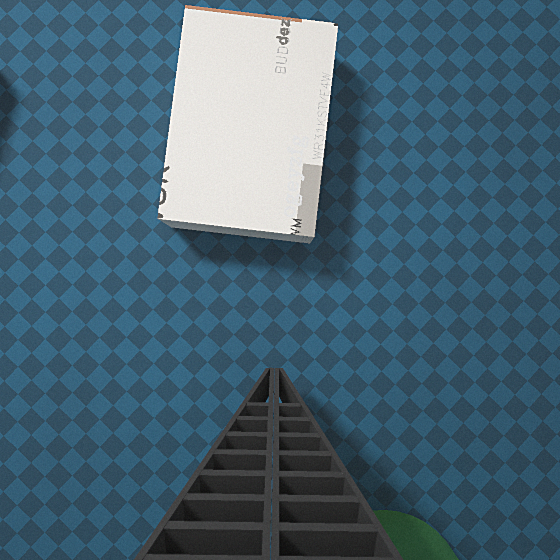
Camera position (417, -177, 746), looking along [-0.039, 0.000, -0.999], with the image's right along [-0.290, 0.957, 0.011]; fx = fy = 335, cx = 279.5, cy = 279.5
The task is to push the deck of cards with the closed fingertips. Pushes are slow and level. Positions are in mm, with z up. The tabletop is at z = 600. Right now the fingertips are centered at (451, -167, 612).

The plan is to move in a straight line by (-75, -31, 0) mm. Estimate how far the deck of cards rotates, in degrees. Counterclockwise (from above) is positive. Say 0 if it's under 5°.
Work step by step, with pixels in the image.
The push goes from (274, 381) to (254, 180).
In the image, it goes mostly up.
The center of mass is at (250, 130).
The push's line passes through the center of mass.
Pushing up, through the center of mass, slides it with almost no turn.
Answer: 0

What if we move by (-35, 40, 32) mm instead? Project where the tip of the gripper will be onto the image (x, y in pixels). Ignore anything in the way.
(434, 337)
